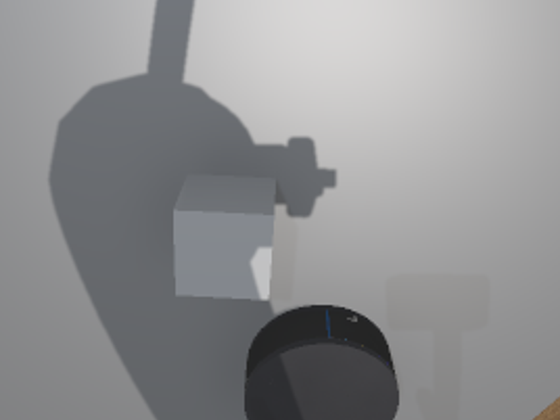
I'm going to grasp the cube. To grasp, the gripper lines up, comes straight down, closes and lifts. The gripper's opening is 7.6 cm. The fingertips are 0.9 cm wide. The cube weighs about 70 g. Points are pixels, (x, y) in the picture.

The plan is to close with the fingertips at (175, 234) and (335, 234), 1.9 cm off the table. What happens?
It's held firmly, and lifts cleanly.
